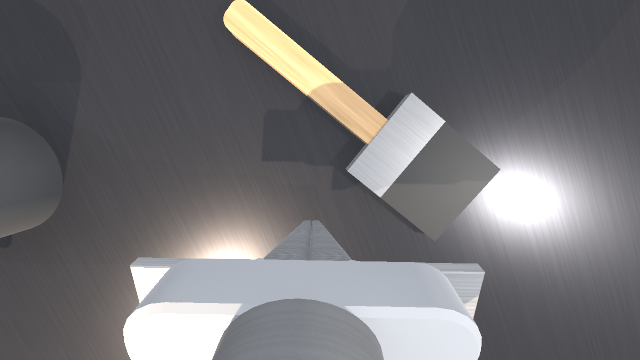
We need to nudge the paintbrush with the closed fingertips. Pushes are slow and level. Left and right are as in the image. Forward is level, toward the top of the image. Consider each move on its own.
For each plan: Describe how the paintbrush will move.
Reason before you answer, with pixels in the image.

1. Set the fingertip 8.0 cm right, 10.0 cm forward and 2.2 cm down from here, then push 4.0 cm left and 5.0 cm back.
Center of mass: [380, 135]
Path: [453, 49] to [380, 137]
The line of the push goes through the center of mass.
That leaves almost no lever to turn it.
Answer: It slides along with almost no turn.

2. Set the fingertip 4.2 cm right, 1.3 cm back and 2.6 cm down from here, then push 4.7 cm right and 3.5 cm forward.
Center of mass: [380, 135]
Path: [378, 235] to [455, 182]
Looking along the push, its line passes 5.2 cm right of the center of mass.
Pushing on the right turns it counterclockwise.
Answer: It slides, and turns counterclockwise by about 25° (seen from above).
